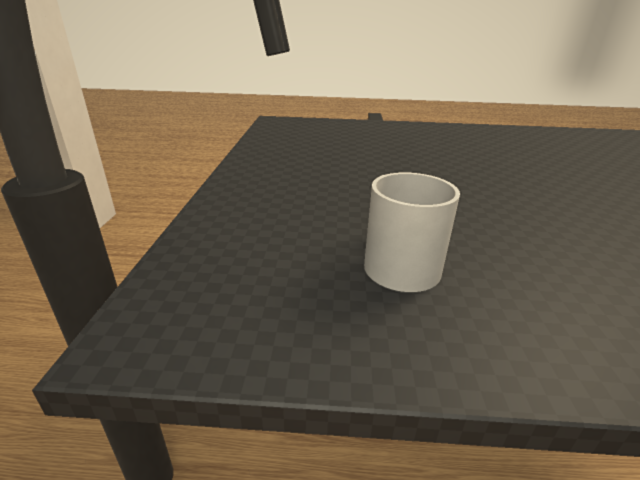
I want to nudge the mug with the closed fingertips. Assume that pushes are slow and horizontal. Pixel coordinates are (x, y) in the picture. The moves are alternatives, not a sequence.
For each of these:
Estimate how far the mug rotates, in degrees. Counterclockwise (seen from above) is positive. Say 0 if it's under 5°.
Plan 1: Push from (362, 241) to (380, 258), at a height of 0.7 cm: 25
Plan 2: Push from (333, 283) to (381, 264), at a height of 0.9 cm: 0
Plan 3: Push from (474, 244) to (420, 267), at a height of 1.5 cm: -69
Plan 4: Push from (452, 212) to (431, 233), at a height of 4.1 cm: -24
